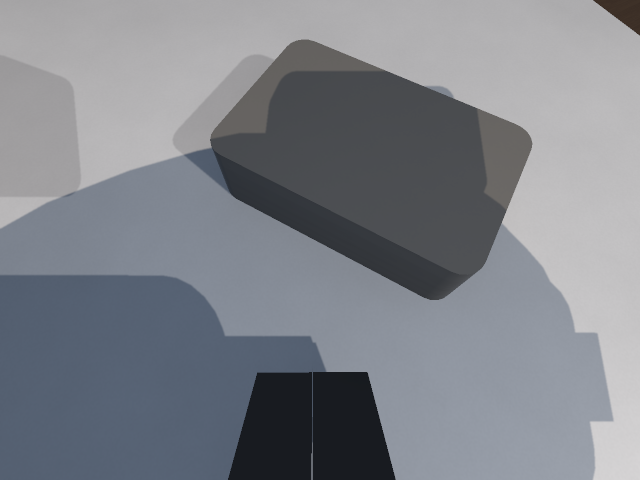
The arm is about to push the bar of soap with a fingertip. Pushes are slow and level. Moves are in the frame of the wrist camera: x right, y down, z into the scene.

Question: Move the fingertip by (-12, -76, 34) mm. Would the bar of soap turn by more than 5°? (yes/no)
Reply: yes

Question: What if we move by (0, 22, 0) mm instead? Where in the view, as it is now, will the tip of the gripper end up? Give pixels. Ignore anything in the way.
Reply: (312, 479)

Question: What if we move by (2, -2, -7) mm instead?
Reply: (320, 398)
